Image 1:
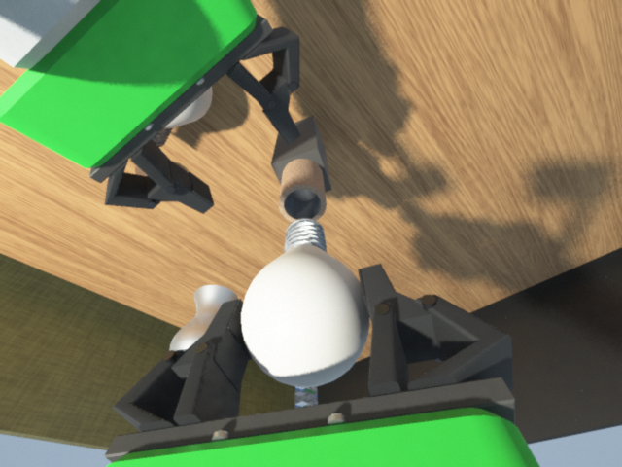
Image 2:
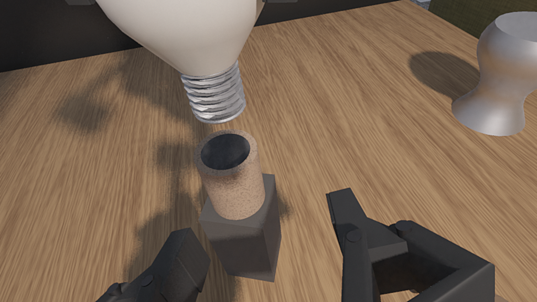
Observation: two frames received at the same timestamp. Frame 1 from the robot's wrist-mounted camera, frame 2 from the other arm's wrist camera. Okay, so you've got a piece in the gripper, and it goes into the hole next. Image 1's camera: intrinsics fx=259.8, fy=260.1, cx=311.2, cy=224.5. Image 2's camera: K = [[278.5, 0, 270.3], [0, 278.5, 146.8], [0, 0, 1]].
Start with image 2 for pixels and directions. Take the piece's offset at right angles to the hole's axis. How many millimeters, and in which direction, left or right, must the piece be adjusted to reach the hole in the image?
3.0 mm, left

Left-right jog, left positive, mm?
3.0 mm

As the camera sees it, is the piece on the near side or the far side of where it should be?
the far side
